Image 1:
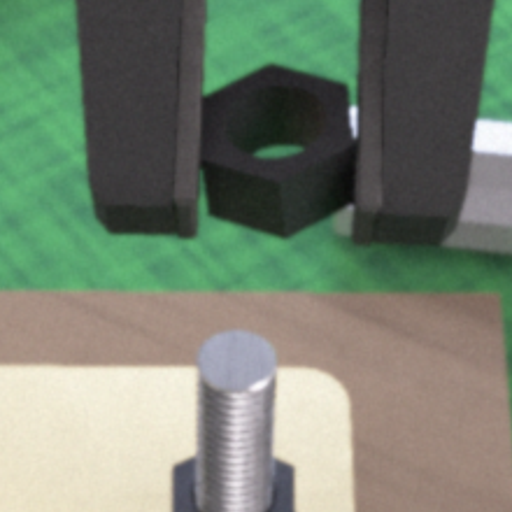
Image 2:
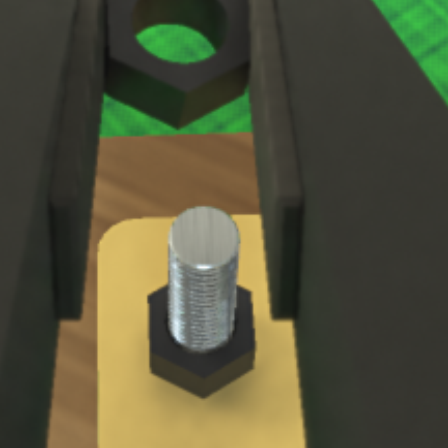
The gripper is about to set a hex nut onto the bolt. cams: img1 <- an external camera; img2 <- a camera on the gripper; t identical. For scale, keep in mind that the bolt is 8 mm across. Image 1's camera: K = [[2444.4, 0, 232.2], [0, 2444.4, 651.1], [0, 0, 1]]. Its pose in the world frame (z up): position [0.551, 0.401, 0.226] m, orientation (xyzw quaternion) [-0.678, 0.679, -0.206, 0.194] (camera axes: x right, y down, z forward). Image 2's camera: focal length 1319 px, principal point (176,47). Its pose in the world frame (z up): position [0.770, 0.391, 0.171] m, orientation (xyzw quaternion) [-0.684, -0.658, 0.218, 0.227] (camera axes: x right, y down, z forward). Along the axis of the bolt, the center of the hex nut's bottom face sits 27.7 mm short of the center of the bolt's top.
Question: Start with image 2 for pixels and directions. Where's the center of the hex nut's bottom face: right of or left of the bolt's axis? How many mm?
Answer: Left, 3 mm
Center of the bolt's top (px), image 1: (237,359)
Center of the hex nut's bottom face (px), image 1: (281,181)
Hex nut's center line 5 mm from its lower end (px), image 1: (276,137)
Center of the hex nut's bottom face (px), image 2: (172,62)
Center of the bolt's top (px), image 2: (204,236)
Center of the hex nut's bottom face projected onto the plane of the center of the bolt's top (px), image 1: (271,386)
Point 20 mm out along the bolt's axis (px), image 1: (241,215)
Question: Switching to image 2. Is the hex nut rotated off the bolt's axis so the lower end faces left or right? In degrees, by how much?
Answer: Left, 6°
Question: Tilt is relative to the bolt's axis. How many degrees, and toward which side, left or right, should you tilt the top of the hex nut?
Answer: 6 degrees, left
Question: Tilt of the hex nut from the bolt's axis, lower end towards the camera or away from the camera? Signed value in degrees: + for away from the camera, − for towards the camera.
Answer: 3
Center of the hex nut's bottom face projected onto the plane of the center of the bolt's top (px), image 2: (172,210)
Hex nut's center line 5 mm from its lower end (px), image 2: (178,32)
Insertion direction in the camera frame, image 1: [-0.02, 0.54, 0.84]
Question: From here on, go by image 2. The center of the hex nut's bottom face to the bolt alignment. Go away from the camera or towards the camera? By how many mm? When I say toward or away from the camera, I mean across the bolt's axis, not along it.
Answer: Towards, 3 mm
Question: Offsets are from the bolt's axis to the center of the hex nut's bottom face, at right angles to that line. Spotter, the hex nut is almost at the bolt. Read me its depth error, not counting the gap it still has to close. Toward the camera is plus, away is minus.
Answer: -3 mm
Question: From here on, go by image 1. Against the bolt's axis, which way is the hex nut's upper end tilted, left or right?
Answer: Left
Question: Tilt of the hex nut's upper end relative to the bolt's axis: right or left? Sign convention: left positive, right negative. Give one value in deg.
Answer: 6
